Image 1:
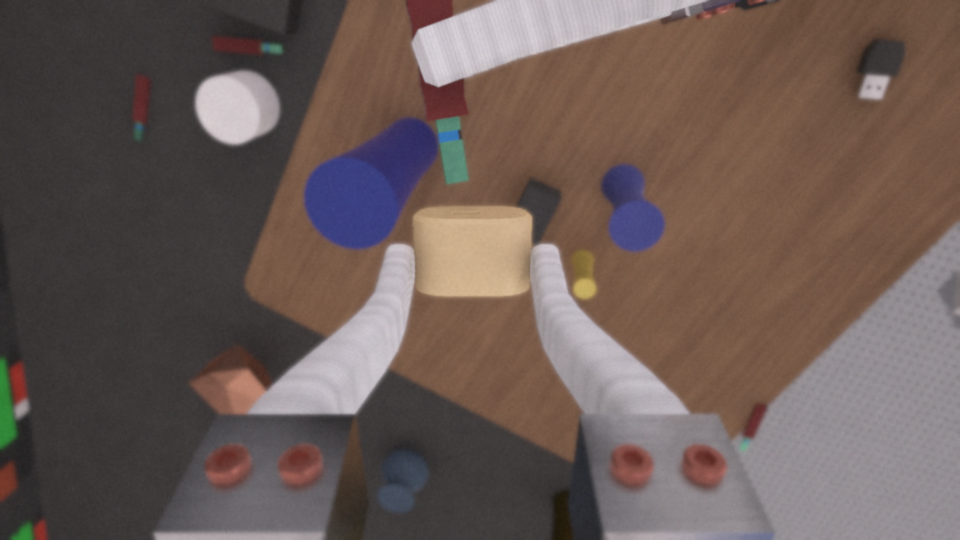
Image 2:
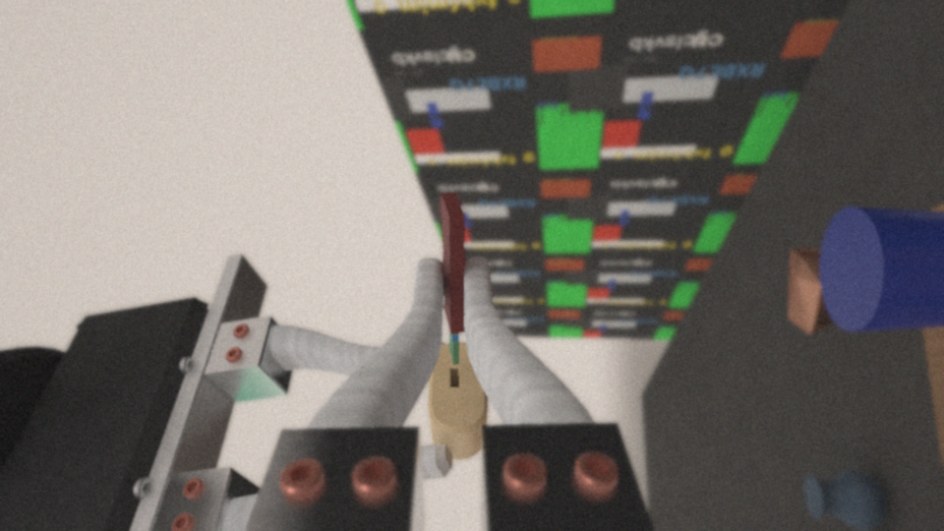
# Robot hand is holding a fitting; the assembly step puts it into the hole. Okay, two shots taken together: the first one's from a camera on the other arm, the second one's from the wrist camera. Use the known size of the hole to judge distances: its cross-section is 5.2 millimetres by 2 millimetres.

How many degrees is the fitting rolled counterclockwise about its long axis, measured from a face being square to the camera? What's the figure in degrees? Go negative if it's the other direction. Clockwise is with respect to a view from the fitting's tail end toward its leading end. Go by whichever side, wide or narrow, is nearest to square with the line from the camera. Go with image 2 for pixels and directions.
11.1
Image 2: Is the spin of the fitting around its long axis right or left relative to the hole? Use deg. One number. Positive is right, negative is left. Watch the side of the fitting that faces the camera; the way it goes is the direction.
11.5
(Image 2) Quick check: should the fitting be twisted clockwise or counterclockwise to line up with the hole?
clockwise
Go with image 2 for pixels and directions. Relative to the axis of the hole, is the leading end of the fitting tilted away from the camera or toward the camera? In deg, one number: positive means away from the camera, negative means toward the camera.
-8.3
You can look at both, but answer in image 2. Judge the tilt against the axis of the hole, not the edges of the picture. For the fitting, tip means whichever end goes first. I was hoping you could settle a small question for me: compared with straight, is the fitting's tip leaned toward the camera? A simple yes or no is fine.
Yes
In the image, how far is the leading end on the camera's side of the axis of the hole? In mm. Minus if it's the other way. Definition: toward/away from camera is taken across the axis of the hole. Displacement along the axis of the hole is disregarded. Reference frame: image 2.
-2
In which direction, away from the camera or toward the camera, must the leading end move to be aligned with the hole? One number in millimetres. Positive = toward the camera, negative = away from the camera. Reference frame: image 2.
2
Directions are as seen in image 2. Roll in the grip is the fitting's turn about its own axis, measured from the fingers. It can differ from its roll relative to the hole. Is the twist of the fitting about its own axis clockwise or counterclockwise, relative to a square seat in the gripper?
Counterclockwise
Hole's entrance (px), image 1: (465, 212)
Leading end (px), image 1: (457, 181)
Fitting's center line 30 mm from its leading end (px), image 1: (432, 22)
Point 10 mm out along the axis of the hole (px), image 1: (464, 163)
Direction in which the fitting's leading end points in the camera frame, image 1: [0.14, 0.94, 0.30]
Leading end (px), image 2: (454, 357)
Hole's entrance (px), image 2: (454, 377)
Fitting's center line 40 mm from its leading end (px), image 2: (452, 218)
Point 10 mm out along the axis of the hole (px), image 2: (454, 354)
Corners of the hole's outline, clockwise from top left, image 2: (450, 368), (458, 367), (459, 386), (450, 387)
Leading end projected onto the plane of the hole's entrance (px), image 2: (454, 371)
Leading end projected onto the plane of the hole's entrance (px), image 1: (457, 212)
